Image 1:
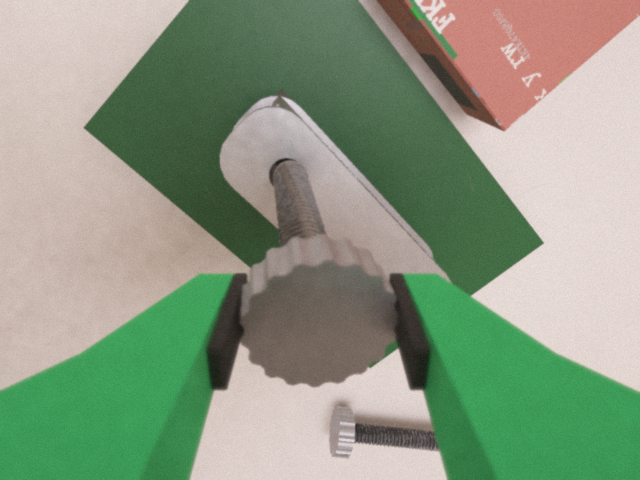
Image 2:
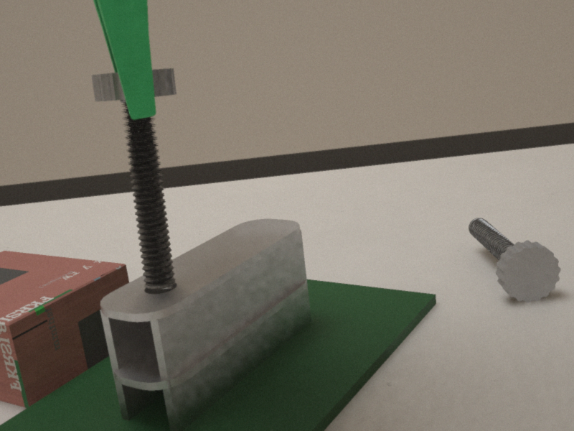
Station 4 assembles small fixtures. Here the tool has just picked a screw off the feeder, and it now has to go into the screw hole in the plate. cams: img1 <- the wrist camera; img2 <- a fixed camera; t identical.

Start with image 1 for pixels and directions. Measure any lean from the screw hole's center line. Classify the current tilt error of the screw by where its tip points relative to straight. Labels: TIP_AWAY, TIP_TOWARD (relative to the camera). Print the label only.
TIP_TOWARD
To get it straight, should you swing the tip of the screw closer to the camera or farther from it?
farther
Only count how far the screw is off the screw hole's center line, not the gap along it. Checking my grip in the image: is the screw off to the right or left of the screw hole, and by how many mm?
Right, 1 mm
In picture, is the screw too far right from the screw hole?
Yes
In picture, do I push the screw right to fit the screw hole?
No
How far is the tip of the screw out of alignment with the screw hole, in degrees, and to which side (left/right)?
5 degrees, left
